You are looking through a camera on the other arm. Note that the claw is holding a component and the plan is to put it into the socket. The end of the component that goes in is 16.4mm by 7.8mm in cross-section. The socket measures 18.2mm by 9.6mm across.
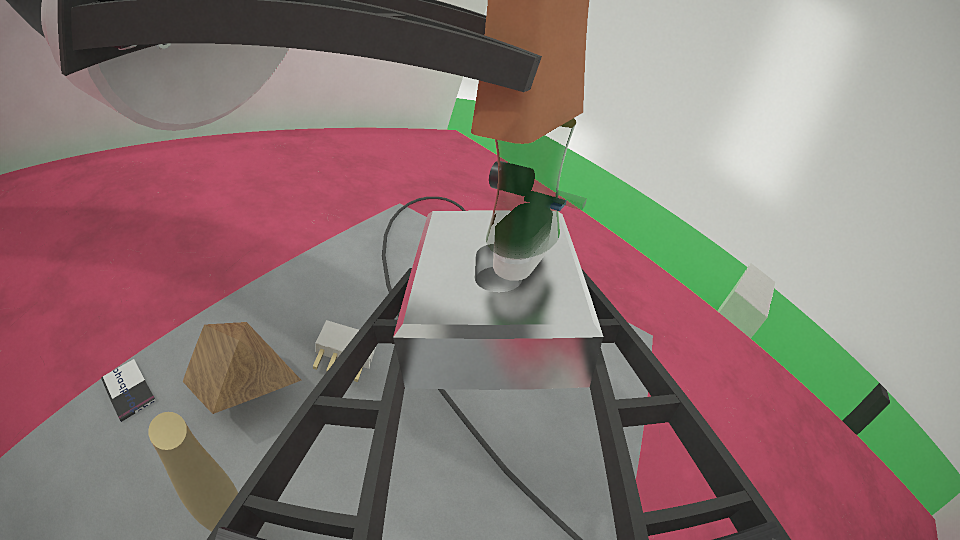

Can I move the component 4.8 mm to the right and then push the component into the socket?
No. That move goes the wrong way. Tilt the component's back end 3 deg to the left, pivoting on its leading end. Turn it 29 deg anticlockwise, as seen from its back end. Shift the component 4.8 mm to the left. Then guide it straight in.
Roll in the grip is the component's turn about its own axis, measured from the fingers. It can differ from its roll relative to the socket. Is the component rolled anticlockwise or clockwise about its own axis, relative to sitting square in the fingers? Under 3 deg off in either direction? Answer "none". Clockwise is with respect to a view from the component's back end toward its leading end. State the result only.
clockwise
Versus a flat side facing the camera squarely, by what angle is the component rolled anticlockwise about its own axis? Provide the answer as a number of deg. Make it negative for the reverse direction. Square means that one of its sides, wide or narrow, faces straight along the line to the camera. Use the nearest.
-21
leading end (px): (521, 259)
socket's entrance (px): (498, 265)
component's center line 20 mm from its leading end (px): (530, 169)
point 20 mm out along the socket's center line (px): (499, 175)
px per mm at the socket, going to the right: 4.8
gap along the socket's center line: 1.5 mm
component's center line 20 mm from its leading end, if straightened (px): (525, 168)
